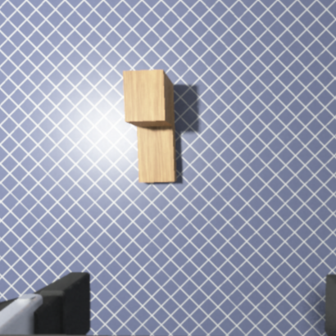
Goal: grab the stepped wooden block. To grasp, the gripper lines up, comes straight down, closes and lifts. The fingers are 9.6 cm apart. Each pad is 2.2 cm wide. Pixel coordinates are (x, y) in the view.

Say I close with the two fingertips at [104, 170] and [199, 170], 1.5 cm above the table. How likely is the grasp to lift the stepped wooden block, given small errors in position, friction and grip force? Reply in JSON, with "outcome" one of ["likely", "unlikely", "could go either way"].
{"outcome": "could go either way"}
